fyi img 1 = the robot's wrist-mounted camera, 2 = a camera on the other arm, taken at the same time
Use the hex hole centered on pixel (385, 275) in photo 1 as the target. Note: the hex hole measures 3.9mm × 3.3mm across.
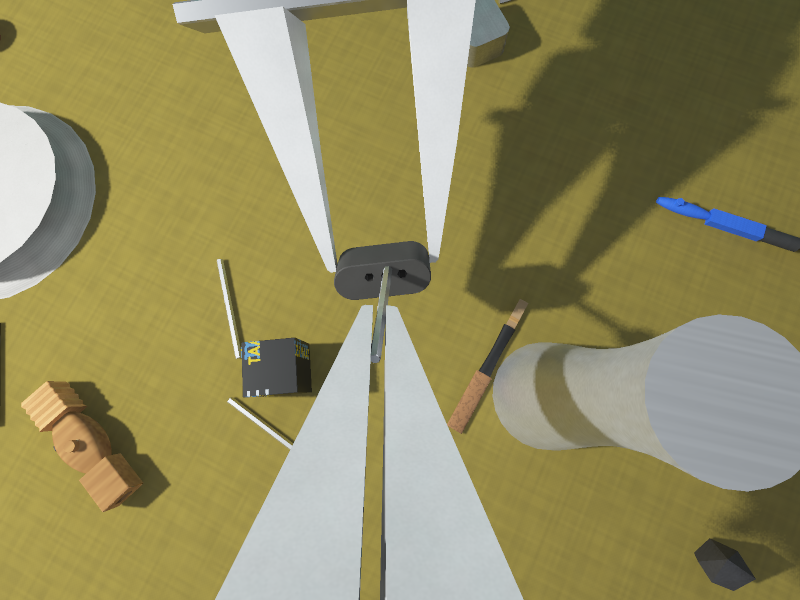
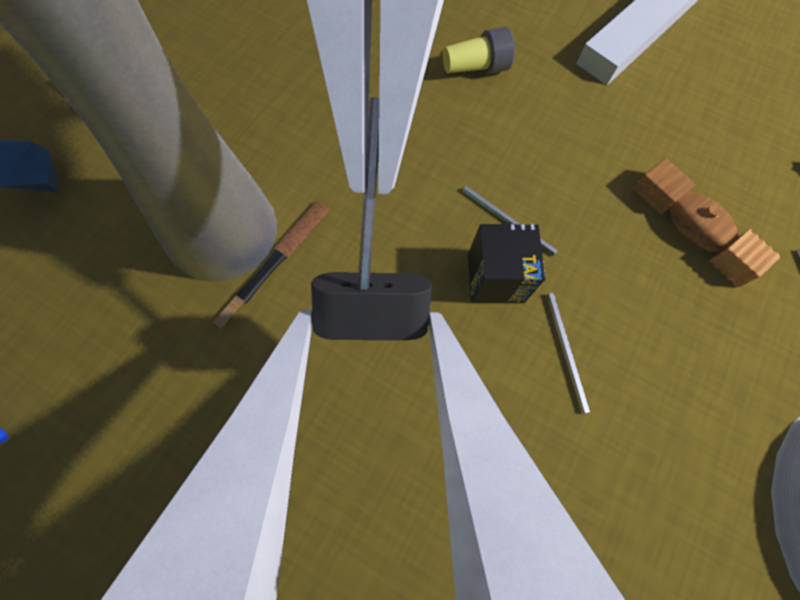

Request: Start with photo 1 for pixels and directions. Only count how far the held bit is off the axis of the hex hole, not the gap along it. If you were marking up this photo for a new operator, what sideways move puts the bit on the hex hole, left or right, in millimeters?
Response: Left, 0.7 mm
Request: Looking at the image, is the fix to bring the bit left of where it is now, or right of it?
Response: The fix is to bring it left.
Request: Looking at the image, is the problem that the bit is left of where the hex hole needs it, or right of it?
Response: It's right of it.
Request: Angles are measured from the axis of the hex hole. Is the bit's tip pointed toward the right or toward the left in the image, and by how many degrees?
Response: Toward the right, 3°
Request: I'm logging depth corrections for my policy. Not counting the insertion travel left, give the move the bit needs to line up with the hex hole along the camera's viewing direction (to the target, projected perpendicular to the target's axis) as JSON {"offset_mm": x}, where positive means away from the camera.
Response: {"offset_mm": 2.7}
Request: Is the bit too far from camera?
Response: No
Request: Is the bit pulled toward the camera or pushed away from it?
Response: pulled
